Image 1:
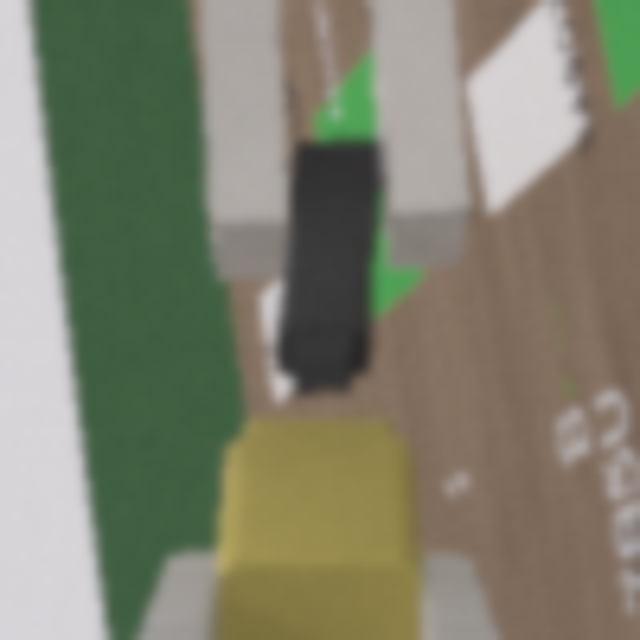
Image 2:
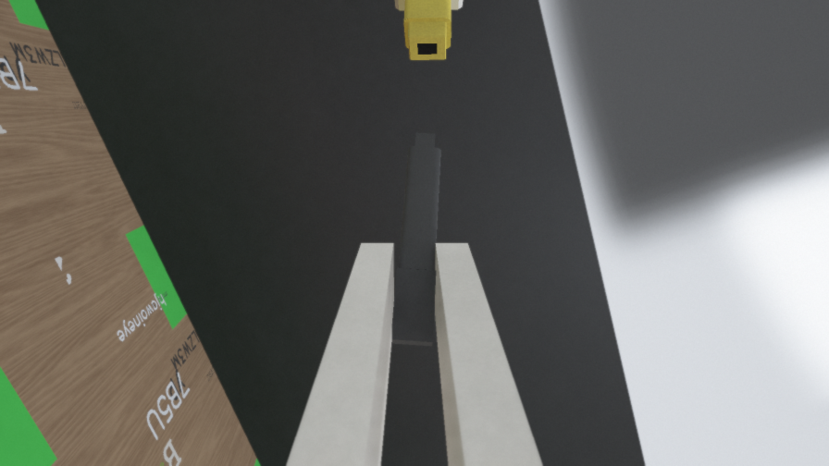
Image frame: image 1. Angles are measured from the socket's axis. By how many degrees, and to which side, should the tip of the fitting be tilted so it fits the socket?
2° to the right
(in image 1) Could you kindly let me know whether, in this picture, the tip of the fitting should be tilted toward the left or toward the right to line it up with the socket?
The tip should be tilted toward the right.
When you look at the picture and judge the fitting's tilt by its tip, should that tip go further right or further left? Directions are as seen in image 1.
The tip should go further right.
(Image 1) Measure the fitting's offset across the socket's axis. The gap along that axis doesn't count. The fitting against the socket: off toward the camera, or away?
away
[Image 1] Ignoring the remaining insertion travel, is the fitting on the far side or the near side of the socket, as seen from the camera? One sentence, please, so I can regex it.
It is on the far side.
